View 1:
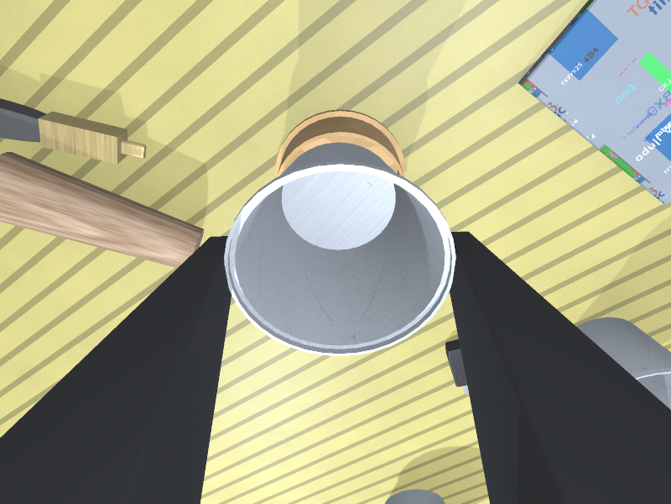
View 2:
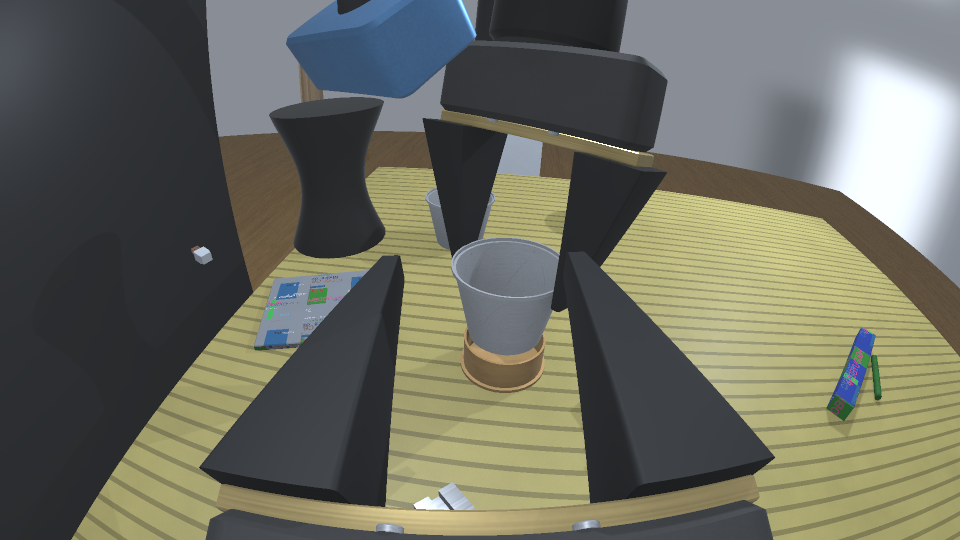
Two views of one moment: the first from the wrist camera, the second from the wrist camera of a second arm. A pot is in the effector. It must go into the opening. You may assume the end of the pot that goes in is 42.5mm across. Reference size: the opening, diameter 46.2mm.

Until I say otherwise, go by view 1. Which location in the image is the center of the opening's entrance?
x=340, y=197
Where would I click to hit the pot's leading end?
x=338, y=200
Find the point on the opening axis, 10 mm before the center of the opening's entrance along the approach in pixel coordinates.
x=340, y=209
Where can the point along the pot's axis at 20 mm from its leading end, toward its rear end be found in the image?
x=339, y=227
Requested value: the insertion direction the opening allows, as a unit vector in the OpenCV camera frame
[0.00, -0.53, 0.85]
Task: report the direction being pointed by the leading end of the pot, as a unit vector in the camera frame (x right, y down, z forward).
[0.00, -0.54, 0.84]
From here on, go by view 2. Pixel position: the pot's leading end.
x=505, y=330
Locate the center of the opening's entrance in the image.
x=505, y=336
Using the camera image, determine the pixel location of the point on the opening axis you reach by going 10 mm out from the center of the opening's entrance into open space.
x=506, y=323
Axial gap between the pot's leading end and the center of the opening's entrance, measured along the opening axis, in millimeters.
5.7 mm
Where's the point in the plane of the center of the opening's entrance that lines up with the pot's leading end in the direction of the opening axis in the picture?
x=504, y=338
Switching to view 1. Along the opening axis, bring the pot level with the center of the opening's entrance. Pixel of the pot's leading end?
x=338, y=193
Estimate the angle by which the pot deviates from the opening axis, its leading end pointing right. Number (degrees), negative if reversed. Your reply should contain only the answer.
0
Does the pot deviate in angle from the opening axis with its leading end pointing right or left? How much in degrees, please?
0°
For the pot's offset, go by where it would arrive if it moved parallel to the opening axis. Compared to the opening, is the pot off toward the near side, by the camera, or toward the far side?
Toward the near side, 1.5 mm.
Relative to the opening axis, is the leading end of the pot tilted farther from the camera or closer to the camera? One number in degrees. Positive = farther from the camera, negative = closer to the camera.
0
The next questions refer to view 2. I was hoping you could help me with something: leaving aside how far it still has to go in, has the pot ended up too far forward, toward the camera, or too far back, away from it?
forward
